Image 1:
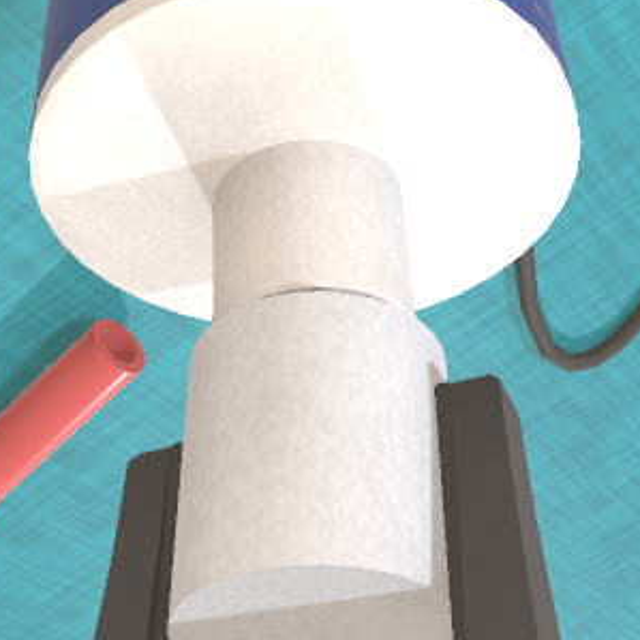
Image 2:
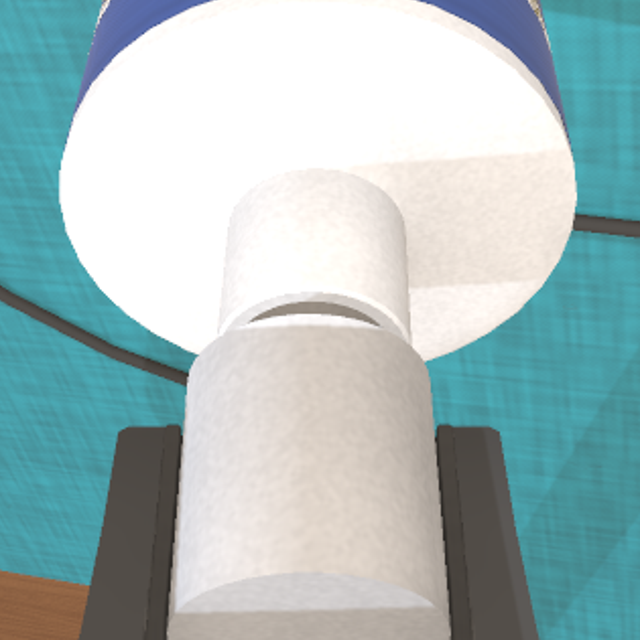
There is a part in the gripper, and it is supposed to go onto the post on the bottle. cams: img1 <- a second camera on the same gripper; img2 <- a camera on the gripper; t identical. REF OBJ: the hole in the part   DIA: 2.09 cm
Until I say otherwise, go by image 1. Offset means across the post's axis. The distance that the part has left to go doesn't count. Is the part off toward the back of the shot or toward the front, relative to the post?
Toward the front

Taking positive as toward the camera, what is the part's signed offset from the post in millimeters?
+1 mm

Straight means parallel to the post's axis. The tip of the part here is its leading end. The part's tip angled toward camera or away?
away

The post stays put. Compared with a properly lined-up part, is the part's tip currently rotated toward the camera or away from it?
The tip is rotated 3° away from the camera.

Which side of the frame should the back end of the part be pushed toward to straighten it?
Right
